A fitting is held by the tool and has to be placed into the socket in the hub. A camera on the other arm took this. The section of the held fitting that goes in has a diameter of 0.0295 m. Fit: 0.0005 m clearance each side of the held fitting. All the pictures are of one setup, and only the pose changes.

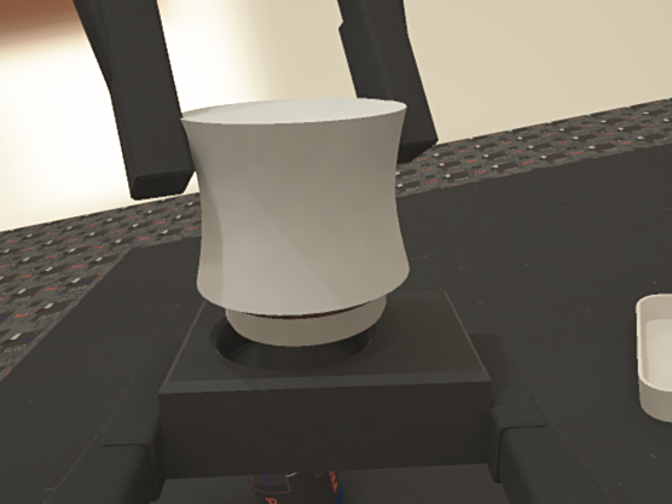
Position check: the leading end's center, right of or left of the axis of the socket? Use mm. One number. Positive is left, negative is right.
-2.7
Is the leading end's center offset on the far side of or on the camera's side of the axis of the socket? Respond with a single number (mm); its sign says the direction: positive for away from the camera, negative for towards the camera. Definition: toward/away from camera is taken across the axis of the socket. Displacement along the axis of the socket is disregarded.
-6.2
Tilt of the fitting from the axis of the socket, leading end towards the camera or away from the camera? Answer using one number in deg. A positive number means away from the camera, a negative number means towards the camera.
1.0
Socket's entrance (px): (294, 329)
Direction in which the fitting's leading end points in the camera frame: [0.03, 0.96, 0.27]

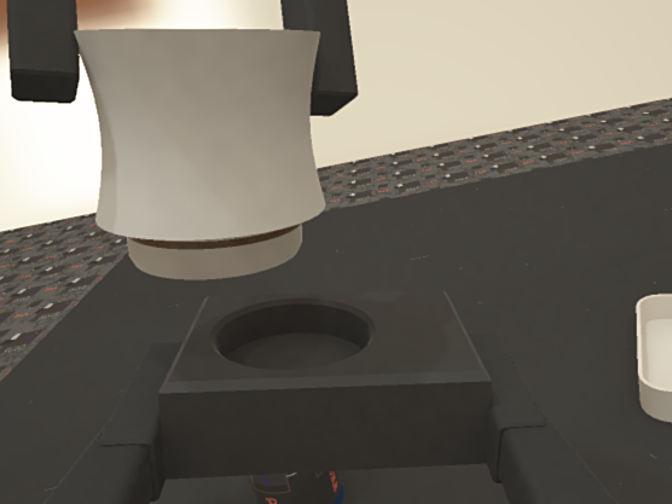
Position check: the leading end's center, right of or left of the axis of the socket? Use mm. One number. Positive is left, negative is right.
13.2
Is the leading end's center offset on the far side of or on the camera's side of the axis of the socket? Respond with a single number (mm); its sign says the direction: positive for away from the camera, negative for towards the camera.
-5.7
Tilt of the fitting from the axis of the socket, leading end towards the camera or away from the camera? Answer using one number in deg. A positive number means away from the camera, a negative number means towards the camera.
0.1
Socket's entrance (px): (294, 329)
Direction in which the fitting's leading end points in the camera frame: [0.00, 0.97, 0.26]

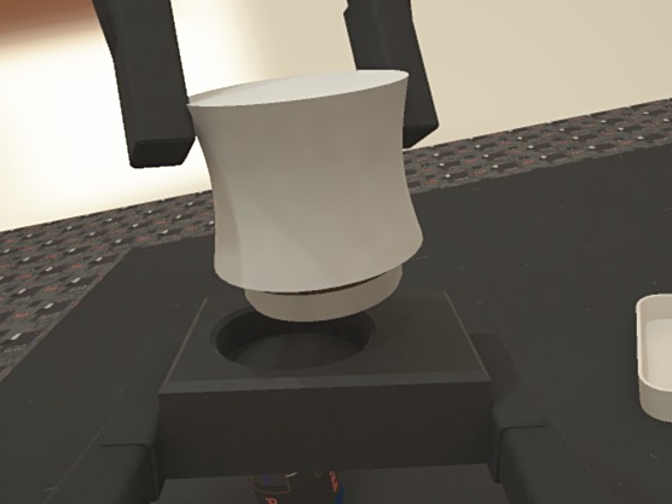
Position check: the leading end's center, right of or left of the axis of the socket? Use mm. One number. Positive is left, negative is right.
-6.1
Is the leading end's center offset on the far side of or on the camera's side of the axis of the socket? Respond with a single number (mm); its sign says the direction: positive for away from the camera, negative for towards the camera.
-4.1
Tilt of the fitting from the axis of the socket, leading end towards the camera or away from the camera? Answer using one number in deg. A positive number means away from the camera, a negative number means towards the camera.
3.2
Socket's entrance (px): (294, 329)
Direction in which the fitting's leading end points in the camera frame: [0.10, 0.94, 0.32]

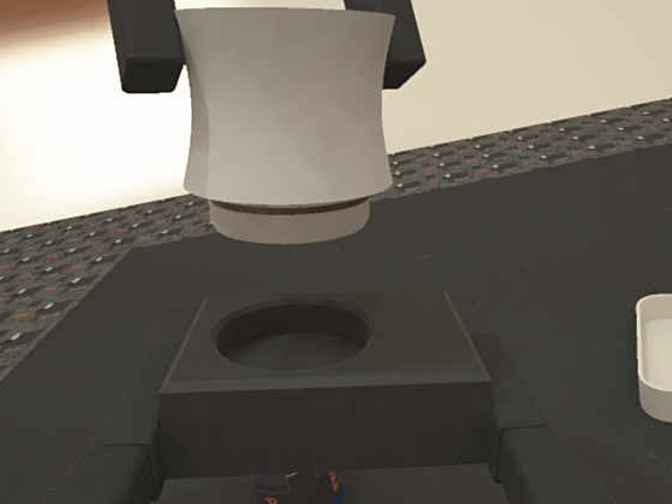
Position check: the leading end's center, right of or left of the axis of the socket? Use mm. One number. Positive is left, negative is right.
0.0
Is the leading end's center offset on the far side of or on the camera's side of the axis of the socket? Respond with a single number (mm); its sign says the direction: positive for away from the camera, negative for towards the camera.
0.0
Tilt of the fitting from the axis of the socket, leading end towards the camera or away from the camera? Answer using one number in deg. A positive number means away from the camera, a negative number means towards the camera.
0.0
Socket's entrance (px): (294, 329)
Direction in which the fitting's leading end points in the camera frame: [-0.01, 0.97, 0.25]

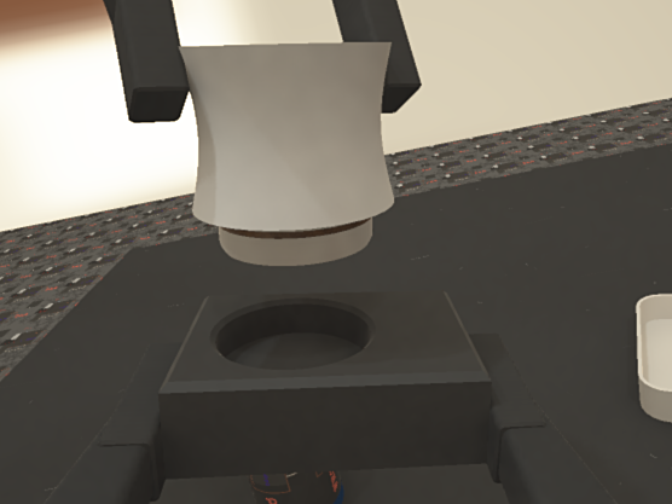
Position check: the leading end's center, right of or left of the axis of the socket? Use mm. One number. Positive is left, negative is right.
-1.1
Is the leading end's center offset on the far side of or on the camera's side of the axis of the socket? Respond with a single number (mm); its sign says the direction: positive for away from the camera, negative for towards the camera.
3.0
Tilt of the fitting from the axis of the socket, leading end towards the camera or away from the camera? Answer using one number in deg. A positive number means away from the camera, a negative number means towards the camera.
0.5
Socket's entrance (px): (294, 329)
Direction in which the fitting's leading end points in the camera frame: [0.02, 0.96, 0.26]

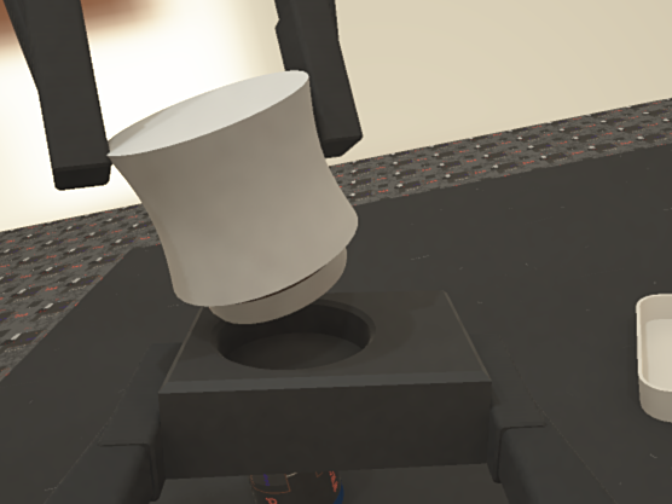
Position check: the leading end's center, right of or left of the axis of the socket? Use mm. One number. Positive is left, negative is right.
2.5
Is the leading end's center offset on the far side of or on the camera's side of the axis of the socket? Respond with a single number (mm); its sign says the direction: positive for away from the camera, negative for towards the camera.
6.1
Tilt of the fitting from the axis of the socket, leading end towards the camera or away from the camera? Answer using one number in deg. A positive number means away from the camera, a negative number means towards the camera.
8.2
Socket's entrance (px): (294, 329)
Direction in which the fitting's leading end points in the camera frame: [0.28, 0.86, 0.42]

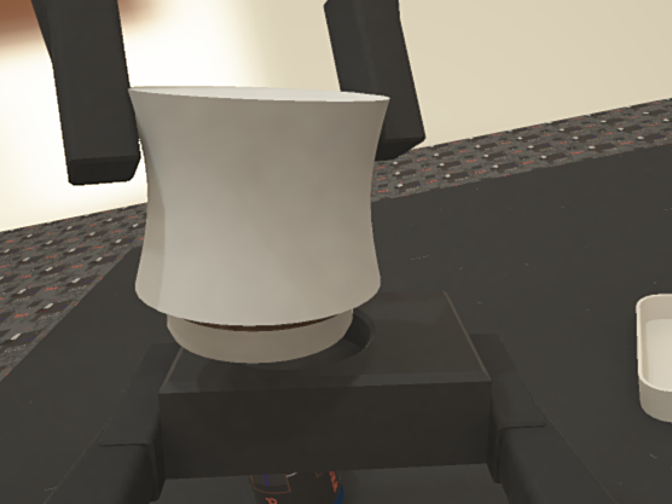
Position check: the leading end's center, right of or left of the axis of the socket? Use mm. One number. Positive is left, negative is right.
5.6
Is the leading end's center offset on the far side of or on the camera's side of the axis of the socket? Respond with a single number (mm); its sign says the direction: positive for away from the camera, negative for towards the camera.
-18.3
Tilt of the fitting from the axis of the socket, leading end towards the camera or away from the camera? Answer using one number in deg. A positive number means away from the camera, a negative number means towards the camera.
-0.8
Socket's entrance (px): (294, 329)
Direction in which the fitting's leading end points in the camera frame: [-0.05, 0.97, 0.23]
